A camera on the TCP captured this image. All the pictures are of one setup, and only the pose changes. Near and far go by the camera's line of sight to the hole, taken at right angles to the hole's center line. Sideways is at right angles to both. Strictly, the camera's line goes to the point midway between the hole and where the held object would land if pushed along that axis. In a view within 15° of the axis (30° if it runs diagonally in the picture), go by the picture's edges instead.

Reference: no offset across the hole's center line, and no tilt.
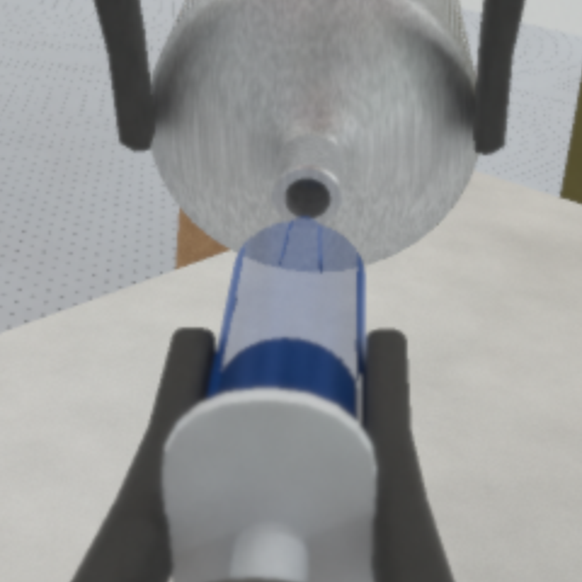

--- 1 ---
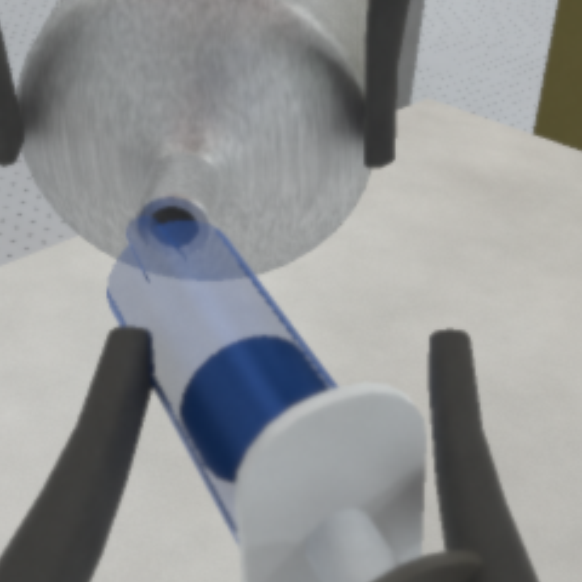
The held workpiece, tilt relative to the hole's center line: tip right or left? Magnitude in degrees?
left, 26°

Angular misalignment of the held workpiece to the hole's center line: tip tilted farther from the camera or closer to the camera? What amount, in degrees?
farther, 10°

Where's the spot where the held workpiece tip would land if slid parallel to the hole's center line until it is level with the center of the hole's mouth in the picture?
(143, 225)

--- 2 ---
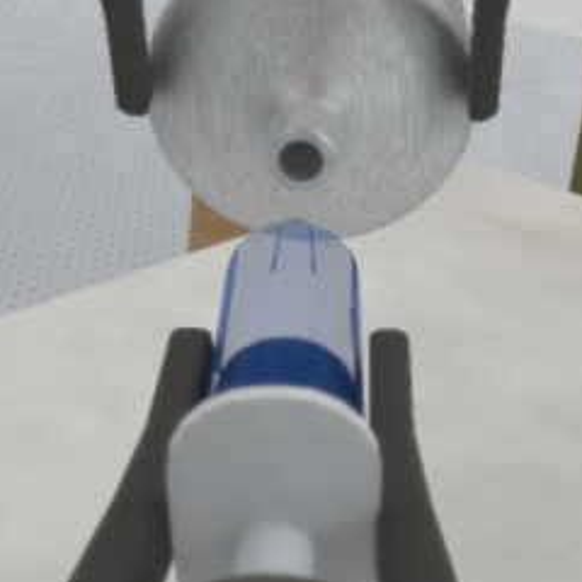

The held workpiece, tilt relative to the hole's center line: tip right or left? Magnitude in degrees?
left, 2°

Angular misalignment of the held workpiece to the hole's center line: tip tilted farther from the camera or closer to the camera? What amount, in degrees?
farther, 1°

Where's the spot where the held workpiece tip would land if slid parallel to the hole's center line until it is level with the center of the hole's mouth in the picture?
(302, 188)

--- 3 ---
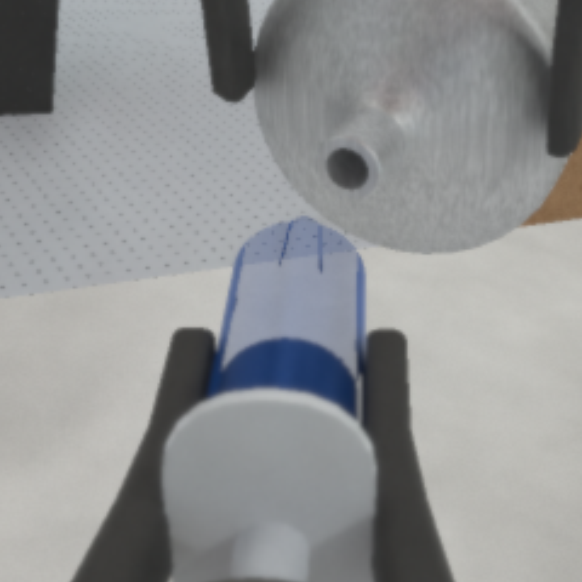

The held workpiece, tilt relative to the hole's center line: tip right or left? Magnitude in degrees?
left, 17°

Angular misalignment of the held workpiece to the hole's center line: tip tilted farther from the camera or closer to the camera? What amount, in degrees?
farther, 13°

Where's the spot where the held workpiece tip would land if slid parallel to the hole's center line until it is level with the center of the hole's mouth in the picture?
(341, 188)

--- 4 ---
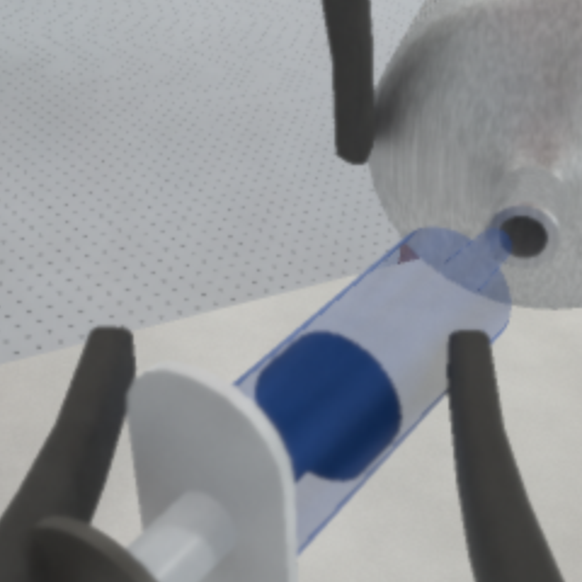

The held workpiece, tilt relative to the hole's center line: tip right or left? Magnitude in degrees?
right, 20°

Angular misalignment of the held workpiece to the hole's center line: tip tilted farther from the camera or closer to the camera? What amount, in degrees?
closer, 4°

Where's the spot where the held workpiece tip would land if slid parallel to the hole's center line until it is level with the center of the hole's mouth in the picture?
(499, 233)

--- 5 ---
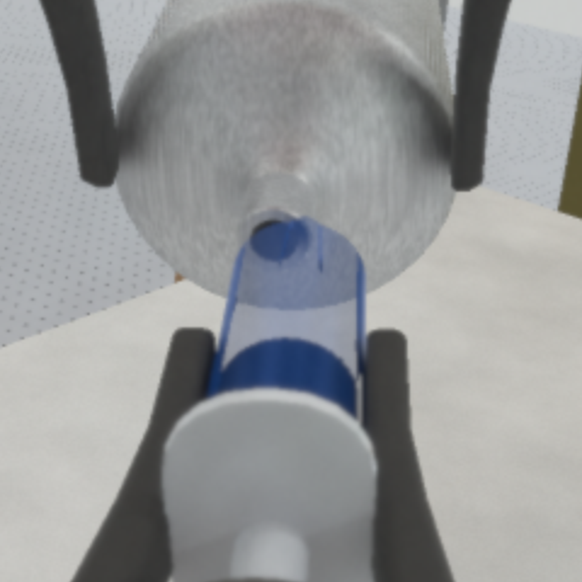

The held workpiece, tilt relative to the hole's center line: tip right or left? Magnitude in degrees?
0°

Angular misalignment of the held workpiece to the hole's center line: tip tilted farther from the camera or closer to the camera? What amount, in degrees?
0°

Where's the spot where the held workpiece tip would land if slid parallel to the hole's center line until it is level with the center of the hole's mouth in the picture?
(304, 230)

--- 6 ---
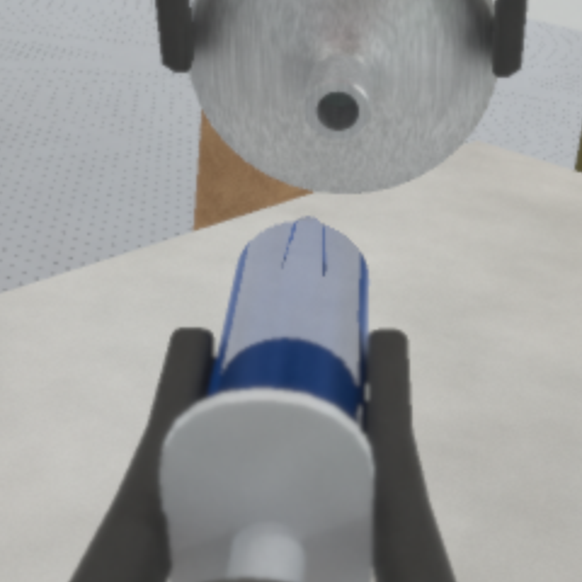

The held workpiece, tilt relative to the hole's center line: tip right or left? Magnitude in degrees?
0°

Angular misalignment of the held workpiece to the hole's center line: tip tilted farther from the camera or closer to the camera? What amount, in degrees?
0°

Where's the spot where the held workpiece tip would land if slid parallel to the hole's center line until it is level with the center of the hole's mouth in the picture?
(318, 146)
